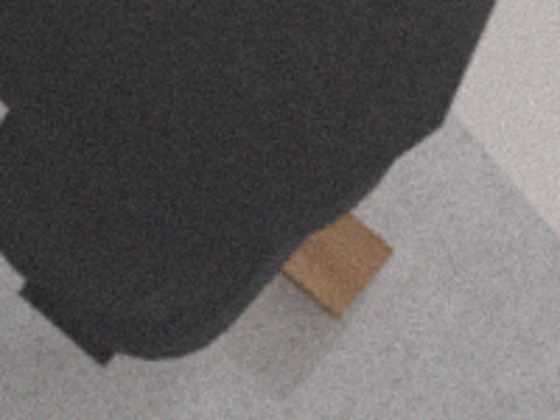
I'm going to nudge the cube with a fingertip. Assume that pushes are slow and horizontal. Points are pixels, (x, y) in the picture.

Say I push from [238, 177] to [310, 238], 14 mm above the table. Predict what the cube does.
It slides along with almost no turn.
